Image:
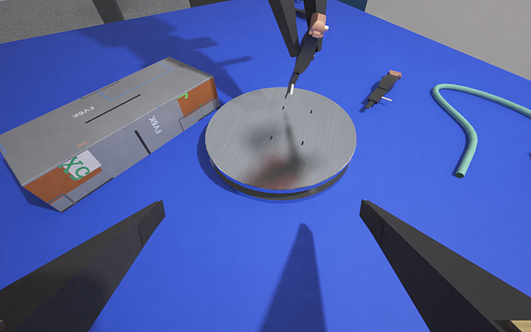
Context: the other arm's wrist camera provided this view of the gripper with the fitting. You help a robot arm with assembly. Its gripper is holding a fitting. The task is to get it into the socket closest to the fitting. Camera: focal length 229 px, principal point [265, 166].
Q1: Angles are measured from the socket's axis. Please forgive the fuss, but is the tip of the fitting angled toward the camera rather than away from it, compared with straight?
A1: No

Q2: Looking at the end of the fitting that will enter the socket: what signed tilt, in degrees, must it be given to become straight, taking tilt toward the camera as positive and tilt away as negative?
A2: 22°

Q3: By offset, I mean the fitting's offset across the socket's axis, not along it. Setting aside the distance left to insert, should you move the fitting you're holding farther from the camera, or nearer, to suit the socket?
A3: Nearer

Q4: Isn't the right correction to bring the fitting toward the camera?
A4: Yes

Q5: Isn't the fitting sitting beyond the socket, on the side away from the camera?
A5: Yes

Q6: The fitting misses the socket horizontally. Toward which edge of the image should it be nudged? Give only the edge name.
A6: left

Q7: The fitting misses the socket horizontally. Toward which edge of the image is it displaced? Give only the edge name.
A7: right

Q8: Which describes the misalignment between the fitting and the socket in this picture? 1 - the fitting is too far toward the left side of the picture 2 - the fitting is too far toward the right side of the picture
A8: 2

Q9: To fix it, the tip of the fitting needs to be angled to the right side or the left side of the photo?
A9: It needs to be angled to the right side.

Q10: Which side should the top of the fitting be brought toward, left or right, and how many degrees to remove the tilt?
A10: Left, 14°

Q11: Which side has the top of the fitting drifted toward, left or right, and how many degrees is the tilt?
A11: Right, 14°
